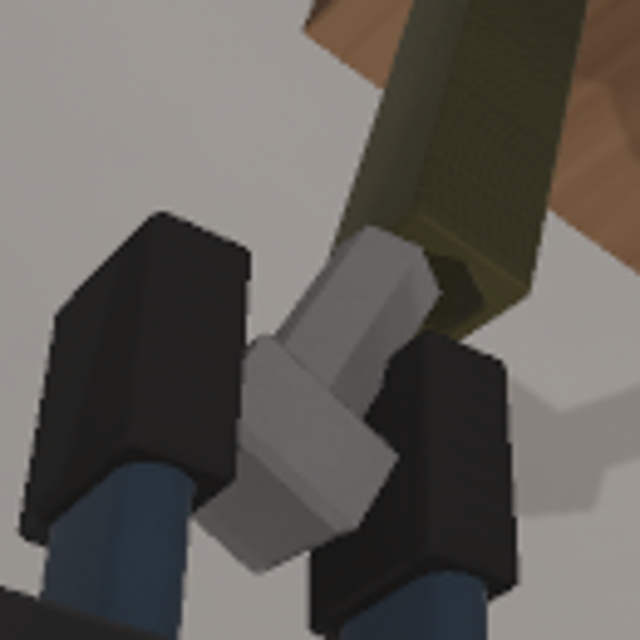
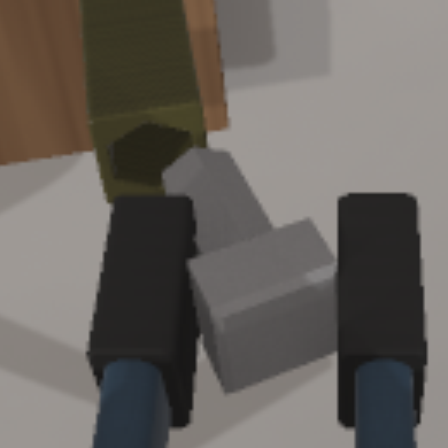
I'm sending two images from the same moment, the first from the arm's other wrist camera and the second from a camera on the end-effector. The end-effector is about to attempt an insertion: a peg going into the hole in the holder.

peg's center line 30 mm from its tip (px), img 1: [241, 487]
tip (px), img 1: [390, 266]
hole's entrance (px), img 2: [153, 157]
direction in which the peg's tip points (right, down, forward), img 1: [0.44, -0.57, 0.69]
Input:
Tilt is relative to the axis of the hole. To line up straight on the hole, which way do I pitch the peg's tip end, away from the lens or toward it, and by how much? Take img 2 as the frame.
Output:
Toward the lens, 5°
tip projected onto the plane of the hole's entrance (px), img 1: [395, 250]
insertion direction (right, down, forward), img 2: [-0.19, -0.67, 0.72]
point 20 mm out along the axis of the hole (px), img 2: [167, 269]
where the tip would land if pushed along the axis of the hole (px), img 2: [194, 163]
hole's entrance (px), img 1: [422, 291]
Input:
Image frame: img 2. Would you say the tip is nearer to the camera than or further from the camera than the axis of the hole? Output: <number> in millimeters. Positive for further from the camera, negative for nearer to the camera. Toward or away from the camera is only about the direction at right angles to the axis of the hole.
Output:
2.5
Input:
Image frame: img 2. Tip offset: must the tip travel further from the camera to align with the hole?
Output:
no
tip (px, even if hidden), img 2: [196, 174]
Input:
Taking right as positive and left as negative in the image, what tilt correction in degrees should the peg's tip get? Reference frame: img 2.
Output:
13°
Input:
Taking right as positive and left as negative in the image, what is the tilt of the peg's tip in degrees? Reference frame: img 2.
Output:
-13°
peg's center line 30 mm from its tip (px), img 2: [278, 327]
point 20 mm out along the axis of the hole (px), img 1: [380, 451]
